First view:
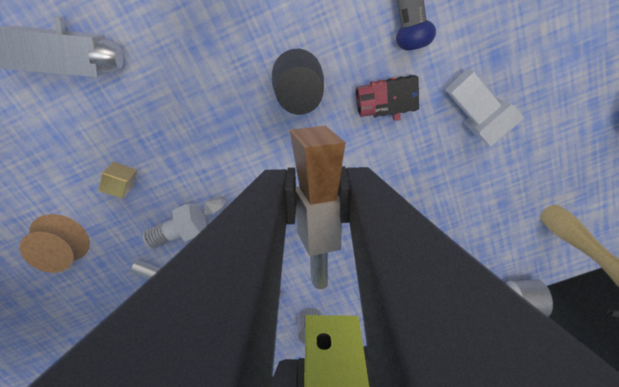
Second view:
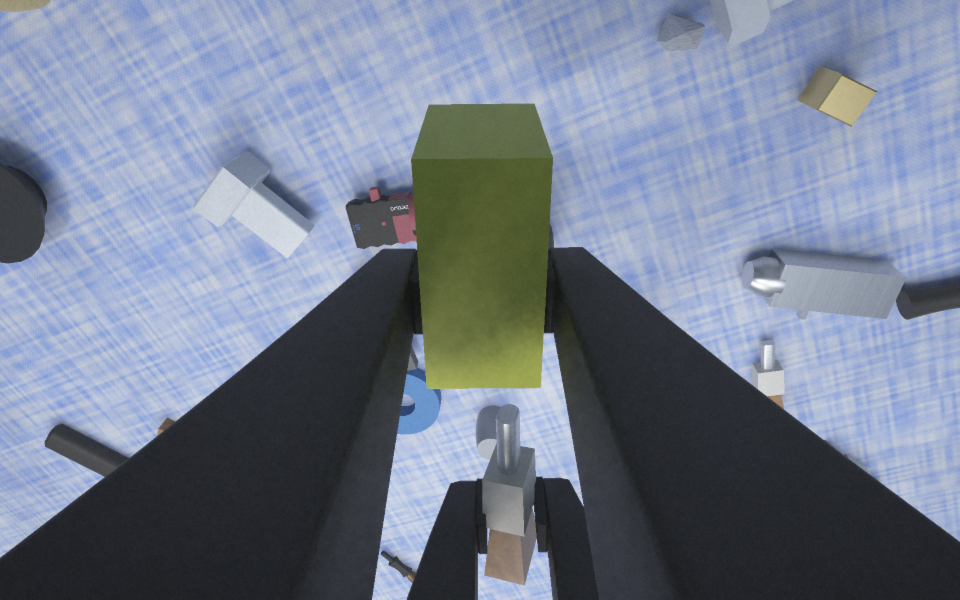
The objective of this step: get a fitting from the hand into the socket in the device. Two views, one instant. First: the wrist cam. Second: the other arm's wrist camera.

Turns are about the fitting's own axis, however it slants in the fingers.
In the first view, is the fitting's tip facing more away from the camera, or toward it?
Away
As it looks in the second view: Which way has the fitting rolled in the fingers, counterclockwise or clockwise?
Clockwise
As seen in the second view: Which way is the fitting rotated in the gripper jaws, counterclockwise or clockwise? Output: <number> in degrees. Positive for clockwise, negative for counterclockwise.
16.9
